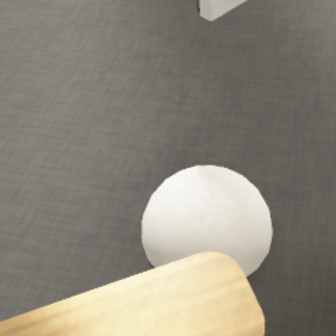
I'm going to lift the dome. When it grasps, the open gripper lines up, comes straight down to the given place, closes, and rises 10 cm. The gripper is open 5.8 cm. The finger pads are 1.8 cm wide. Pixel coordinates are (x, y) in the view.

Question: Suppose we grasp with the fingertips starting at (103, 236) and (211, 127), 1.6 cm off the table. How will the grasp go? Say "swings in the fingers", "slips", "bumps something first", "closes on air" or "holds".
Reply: slips
